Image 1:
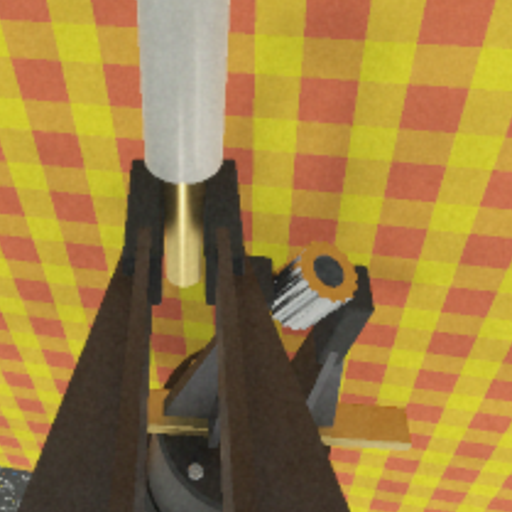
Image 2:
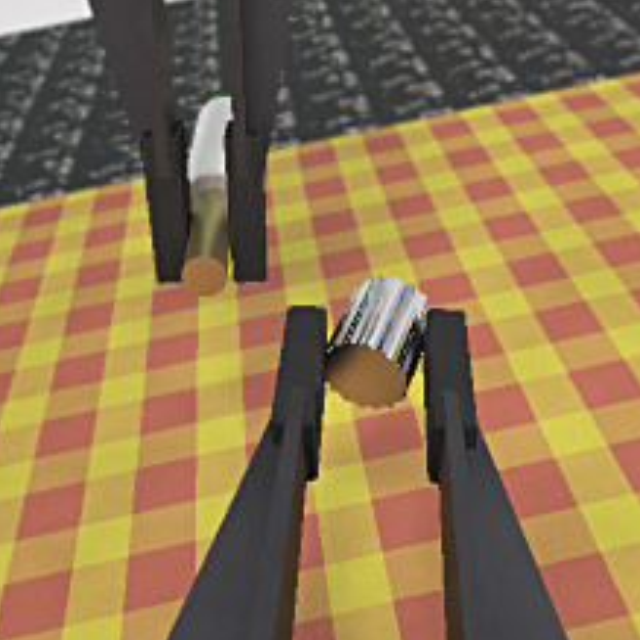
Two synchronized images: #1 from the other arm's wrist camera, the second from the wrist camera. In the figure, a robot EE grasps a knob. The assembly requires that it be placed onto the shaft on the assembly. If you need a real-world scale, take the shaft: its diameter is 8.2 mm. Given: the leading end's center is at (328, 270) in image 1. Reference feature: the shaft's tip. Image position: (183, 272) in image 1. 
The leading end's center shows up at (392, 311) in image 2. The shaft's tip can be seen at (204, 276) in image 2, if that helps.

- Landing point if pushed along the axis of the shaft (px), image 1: (332, 255)
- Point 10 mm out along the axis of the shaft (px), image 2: (200, 303)
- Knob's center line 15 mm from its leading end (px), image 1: (296, 296)
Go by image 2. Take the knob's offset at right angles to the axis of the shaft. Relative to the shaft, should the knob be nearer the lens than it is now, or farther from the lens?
Nearer
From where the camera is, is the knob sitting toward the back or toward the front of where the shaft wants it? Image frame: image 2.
back
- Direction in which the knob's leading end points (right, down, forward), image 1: [0.39, -0.51, -0.77]
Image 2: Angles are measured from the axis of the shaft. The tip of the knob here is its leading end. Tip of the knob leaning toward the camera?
Yes
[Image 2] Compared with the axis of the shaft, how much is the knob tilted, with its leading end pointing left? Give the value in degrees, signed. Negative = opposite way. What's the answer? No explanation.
-23
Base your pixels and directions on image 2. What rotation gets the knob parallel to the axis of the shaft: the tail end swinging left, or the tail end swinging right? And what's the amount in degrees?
Right, 23 degrees
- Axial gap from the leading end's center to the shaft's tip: 5.4 mm
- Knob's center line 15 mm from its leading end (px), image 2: (367, 366)
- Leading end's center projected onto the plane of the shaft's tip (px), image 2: (389, 297)
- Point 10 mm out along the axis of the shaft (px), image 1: (183, 300)
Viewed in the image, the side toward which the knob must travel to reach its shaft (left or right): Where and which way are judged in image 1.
Left
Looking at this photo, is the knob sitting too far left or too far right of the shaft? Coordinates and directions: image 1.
It's sitting too far right.
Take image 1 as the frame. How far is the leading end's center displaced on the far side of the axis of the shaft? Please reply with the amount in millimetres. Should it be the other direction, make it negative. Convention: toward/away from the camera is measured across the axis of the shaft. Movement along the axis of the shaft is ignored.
10.5
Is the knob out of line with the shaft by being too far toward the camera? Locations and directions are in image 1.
No
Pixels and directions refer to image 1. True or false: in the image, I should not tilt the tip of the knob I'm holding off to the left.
False
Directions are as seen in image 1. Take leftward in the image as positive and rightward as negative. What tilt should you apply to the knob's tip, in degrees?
25°
